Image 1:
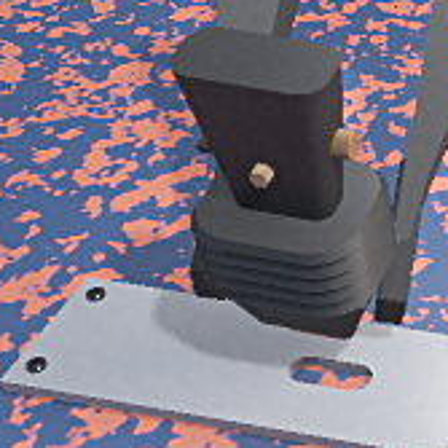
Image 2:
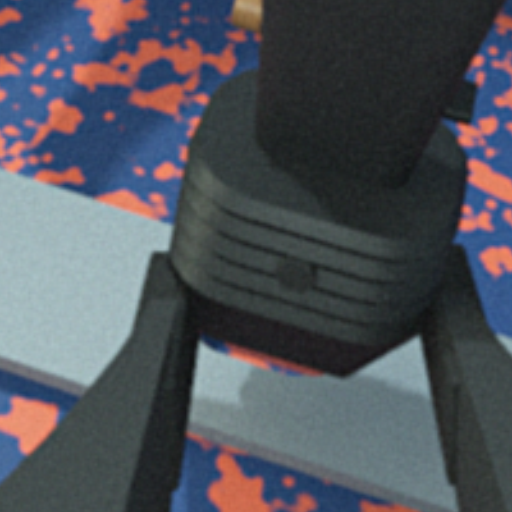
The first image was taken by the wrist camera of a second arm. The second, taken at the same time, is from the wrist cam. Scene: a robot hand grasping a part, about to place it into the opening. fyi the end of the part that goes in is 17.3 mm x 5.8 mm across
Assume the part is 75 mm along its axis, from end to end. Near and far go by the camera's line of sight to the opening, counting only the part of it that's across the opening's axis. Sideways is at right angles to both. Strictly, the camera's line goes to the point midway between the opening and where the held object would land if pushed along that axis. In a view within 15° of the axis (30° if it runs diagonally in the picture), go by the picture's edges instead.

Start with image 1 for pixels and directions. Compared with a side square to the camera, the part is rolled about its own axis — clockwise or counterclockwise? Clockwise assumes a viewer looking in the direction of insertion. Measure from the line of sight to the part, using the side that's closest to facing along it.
Clockwise

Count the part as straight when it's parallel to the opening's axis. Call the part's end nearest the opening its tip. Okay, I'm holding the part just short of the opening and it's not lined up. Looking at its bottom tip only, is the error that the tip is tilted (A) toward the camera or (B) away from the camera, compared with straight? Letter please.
B

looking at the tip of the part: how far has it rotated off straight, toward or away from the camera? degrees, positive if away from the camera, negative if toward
+4.6°

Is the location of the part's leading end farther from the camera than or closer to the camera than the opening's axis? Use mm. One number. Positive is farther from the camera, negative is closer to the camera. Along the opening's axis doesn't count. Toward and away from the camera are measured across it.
7.1

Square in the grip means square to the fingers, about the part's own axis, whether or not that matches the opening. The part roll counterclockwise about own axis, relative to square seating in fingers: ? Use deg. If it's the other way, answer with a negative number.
-13.3
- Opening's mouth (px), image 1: (330, 373)
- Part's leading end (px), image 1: (322, 326)
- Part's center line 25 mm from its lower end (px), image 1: (303, 251)
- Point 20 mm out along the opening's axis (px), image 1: (315, 311)
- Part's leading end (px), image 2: (276, 350)
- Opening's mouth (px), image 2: (256, 342)
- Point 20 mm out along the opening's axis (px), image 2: (282, 263)
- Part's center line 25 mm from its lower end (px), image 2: (310, 232)
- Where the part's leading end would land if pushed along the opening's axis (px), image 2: (266, 381)
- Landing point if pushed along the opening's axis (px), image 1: (327, 350)

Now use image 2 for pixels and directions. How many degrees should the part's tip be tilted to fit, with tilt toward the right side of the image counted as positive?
-2.2°

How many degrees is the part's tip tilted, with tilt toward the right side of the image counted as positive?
2.2°
